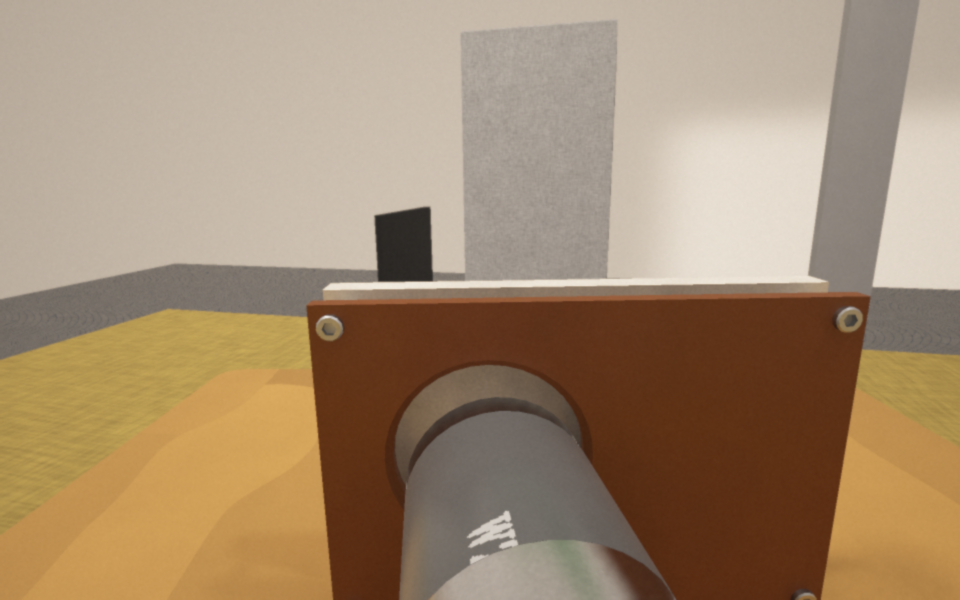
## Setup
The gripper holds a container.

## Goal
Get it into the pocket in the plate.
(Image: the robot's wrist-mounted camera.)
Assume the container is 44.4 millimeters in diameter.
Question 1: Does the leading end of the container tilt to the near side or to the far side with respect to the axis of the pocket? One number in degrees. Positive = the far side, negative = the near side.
+2
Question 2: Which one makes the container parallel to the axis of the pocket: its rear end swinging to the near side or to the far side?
far side
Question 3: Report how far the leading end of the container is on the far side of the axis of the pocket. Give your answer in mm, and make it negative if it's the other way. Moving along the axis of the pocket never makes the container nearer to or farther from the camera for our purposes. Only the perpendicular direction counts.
+2.7
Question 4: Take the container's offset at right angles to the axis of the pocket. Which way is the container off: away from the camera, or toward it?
away
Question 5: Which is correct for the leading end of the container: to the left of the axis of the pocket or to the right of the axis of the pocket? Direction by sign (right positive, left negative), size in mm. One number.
+1.1
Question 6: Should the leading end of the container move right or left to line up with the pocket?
left
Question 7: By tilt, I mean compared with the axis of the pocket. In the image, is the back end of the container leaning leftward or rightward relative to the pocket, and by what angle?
Rightward, 5°
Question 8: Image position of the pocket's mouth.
x=489, y=458
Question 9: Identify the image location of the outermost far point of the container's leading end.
x=500, y=547
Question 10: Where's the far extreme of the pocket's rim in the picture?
x=495, y=541
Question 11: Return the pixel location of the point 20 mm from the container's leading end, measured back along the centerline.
x=507, y=526
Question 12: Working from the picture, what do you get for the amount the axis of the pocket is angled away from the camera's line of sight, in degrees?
30°
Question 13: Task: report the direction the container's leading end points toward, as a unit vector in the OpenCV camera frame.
[-0.11, -0.19, 0.98]
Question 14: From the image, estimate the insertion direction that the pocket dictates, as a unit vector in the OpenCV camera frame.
[-0.02, -0.23, 0.97]
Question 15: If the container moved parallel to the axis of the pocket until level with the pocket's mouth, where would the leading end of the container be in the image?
x=494, y=467
